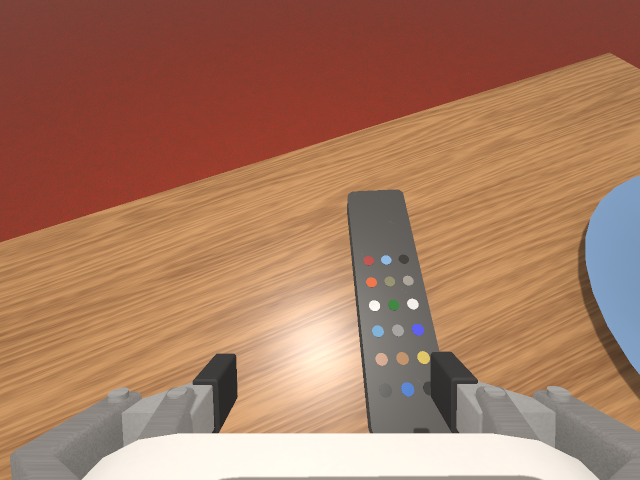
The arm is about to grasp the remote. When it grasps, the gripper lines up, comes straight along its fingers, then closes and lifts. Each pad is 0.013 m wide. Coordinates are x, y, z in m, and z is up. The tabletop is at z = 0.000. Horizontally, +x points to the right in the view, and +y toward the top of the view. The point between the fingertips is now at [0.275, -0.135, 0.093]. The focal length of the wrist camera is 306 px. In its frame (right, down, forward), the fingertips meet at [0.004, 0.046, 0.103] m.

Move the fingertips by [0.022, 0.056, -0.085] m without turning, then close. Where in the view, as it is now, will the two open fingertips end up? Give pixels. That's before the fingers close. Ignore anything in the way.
[315, 303] and [413, 302]

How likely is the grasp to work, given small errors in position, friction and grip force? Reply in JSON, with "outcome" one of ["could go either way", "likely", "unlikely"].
{"outcome": "unlikely"}

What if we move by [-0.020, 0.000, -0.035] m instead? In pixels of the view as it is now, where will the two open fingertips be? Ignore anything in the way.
[213, 387] and [361, 387]

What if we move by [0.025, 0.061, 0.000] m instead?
[313, 226] and [462, 223]

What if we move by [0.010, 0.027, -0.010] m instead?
[276, 308] and [435, 306]

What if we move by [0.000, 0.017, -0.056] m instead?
[270, 357] and [395, 356]
